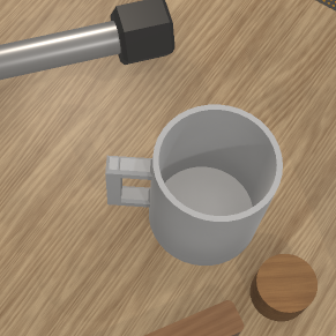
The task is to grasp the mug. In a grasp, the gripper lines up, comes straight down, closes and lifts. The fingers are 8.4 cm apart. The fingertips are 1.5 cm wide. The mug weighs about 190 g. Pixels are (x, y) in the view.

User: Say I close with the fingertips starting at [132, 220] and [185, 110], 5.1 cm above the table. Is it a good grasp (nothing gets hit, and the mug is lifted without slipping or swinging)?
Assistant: Yes
